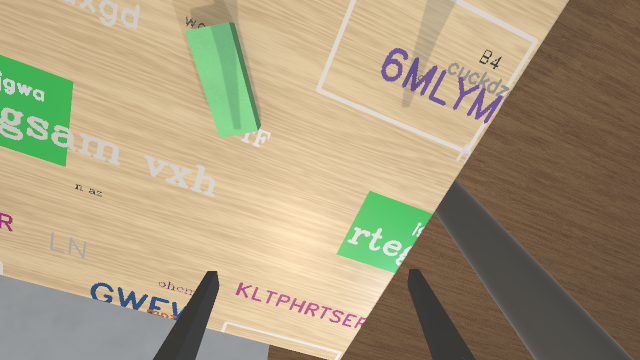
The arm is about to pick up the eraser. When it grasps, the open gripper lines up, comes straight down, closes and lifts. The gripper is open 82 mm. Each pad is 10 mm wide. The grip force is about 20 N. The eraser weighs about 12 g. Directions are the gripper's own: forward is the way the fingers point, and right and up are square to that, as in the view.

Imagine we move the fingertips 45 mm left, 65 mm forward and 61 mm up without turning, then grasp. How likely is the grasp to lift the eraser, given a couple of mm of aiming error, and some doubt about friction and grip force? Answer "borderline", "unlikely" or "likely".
borderline

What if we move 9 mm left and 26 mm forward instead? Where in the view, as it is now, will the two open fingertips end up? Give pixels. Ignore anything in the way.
(214, 241) and (377, 240)

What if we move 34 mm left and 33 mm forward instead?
(169, 234) and (326, 233)

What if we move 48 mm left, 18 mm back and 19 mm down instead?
(92, 347) and (296, 343)
